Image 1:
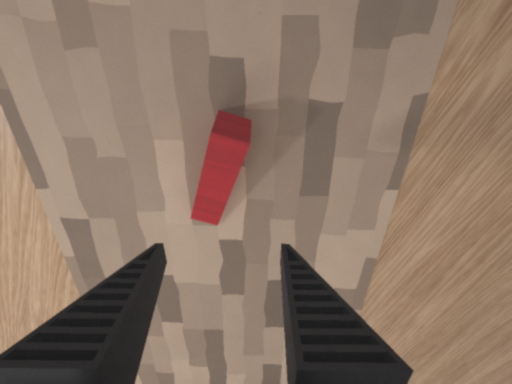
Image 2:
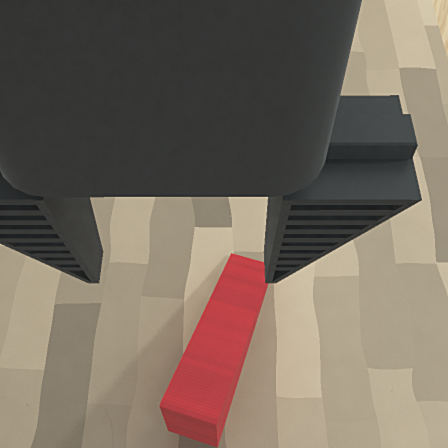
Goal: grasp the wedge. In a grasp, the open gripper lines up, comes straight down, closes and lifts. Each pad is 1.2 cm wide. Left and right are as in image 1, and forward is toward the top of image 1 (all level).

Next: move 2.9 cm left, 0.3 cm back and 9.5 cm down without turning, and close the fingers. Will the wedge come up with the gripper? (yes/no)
no

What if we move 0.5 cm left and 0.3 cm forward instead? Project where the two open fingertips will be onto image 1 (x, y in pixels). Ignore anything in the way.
[153, 248] and [269, 249]

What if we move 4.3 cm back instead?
[177, 310] and [277, 310]

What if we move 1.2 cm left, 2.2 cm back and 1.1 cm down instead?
[155, 268] and [256, 269]

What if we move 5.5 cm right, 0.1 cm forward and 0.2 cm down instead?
[278, 248] and [393, 249]

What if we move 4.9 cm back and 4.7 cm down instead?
[193, 258] and [273, 258]

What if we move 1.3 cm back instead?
[169, 272] and [279, 272]

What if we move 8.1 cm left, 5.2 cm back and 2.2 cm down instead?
[58, 288] and [146, 289]
